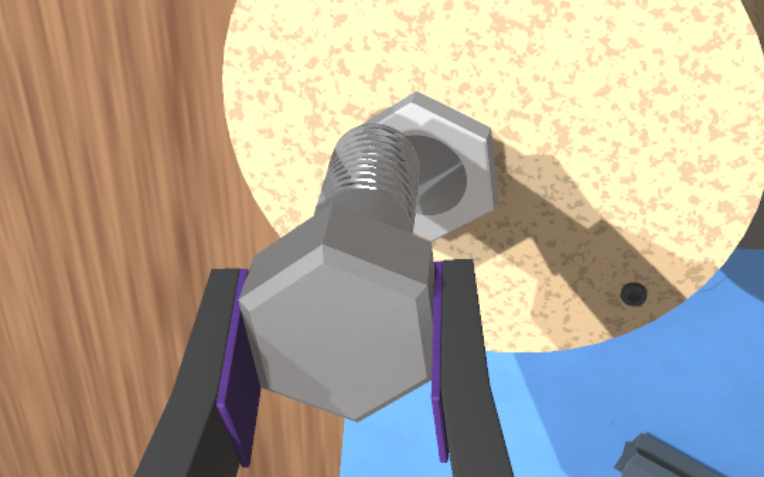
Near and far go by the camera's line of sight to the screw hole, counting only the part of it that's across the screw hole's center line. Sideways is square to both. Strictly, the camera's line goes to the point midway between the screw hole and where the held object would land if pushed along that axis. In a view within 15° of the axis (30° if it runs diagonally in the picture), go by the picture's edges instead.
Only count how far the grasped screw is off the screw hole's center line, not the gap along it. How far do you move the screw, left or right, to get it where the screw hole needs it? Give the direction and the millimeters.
8 mm right

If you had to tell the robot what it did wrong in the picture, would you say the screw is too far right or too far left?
I'd say it's too far left.

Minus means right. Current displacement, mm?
8 mm

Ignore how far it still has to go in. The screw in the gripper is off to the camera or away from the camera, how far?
To the camera, 4 mm.

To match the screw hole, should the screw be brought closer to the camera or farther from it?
Farther

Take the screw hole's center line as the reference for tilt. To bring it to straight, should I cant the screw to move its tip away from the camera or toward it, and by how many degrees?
Tip toward the camera, 10°

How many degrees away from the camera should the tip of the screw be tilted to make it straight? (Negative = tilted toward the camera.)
-10°

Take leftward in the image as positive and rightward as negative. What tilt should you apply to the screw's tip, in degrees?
-7°

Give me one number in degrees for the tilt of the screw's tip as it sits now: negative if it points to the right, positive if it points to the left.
+7°

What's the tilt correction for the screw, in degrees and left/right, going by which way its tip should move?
7° right
